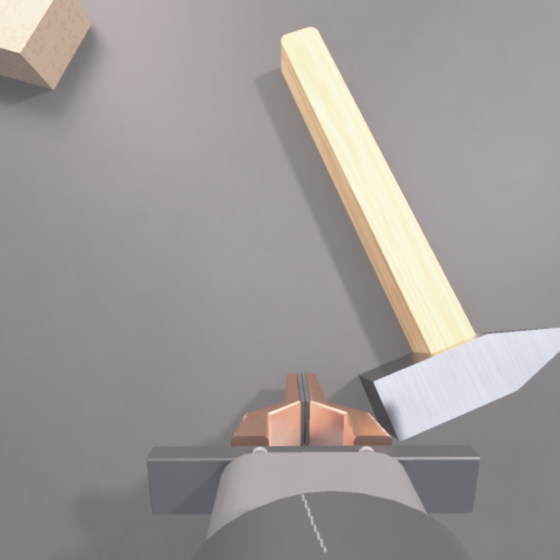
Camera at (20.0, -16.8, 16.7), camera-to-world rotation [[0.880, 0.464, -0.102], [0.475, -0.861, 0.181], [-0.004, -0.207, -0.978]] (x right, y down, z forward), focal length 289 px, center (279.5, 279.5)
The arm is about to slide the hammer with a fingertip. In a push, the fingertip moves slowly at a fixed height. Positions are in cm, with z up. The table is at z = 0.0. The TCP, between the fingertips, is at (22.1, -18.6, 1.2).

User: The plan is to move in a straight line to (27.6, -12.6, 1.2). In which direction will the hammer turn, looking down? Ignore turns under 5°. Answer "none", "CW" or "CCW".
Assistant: none

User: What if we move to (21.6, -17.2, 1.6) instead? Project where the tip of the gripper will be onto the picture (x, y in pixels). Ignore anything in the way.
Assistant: (305, 364)

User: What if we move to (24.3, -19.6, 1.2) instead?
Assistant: (330, 434)
